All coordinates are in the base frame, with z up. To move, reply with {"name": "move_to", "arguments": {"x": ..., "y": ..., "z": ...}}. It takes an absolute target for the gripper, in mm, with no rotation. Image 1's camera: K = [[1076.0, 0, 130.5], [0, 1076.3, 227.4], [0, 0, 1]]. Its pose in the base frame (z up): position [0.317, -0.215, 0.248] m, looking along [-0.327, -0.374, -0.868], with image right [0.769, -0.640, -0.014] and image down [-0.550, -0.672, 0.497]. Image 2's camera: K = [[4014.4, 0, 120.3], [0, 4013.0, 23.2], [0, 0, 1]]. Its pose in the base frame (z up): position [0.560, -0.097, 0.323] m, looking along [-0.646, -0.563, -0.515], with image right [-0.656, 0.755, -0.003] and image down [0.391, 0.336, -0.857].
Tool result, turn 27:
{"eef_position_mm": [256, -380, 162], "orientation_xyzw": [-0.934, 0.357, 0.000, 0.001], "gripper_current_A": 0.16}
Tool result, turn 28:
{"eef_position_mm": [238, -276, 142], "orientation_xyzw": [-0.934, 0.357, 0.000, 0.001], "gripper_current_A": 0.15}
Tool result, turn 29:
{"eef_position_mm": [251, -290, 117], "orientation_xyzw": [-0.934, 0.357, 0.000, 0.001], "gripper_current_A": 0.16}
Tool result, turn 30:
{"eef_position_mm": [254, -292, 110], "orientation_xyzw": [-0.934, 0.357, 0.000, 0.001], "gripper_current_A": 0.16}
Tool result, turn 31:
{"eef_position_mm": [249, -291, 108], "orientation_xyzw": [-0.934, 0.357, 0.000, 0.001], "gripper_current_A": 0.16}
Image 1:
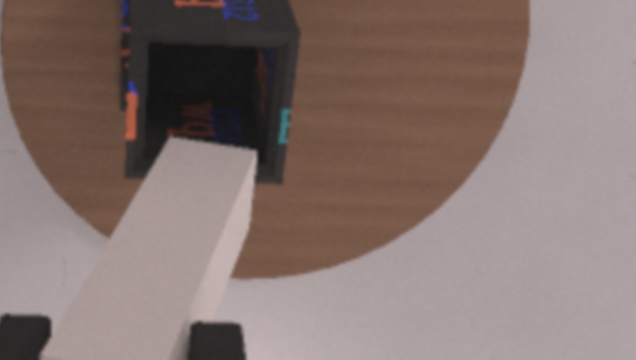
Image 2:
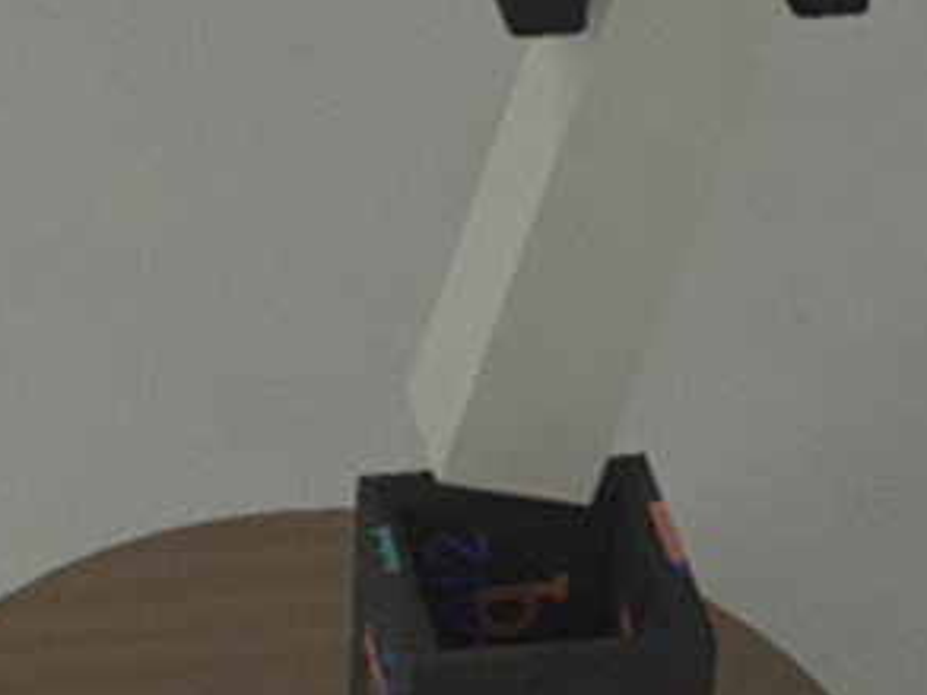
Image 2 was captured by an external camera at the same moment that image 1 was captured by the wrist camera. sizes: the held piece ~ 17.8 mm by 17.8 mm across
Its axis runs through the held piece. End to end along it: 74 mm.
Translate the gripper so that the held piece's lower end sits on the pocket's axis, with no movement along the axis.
{"name": "move_to", "arguments": {"x": 258, "y": -279, "z": 108}}

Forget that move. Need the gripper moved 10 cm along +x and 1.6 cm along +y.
{"name": "move_to", "arguments": {"x": 349, "y": -275, "z": 108}}

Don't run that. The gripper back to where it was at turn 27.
{"name": "move_to", "arguments": {"x": 256, "y": -380, "z": 162}}
